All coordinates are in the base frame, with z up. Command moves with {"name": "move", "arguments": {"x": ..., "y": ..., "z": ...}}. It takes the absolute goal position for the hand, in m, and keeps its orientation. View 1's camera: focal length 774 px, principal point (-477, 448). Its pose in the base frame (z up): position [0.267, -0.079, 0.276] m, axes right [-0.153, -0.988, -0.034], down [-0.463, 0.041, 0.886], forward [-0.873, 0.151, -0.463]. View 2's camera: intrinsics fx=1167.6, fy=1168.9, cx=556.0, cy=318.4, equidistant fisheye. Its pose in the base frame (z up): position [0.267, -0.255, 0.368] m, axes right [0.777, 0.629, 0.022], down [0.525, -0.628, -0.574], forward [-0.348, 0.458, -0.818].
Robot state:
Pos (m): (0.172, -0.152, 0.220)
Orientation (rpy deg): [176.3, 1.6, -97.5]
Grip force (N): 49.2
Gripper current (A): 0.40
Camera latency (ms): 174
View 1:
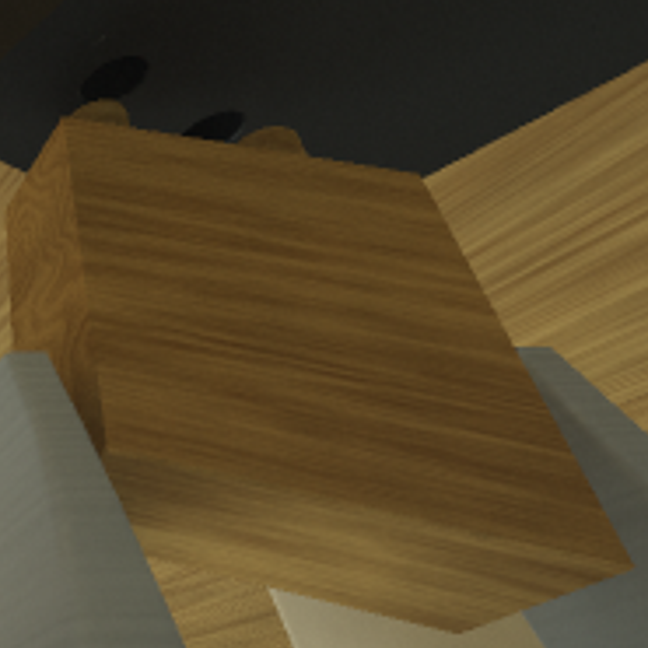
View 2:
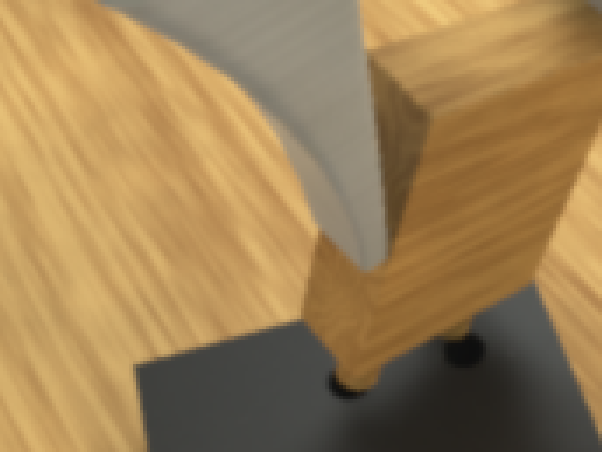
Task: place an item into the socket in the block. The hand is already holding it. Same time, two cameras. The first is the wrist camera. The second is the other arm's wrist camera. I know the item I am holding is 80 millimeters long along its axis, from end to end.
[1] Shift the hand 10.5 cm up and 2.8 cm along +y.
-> {"name": "move", "arguments": {"x": 0.172, "y": -0.124, "z": 0.325}}
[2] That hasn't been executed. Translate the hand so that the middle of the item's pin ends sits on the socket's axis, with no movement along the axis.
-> {"name": "move", "arguments": {"x": 0.172, "y": -0.152, "z": 0.220}}
